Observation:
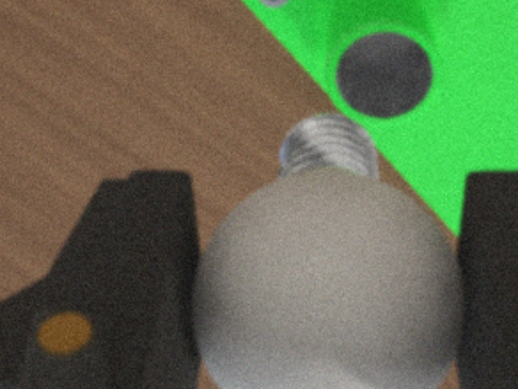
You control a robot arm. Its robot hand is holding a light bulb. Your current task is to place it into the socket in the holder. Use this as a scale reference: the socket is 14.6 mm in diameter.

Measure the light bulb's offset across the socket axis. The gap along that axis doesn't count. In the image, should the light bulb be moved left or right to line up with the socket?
Right
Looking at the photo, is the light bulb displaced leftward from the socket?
Yes
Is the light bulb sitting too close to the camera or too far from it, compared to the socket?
Too far
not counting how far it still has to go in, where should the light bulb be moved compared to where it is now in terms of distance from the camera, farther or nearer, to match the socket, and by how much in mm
nearer, 7.6 mm
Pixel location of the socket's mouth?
(384, 76)
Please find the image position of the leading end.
(328, 152)
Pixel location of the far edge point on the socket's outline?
(386, 118)
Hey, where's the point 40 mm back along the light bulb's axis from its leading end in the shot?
(328, 360)
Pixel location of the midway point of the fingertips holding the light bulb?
(328, 250)
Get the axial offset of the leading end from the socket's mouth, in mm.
7.9 mm
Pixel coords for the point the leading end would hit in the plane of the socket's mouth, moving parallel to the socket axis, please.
(328, 124)
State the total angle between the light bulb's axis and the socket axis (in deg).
0°
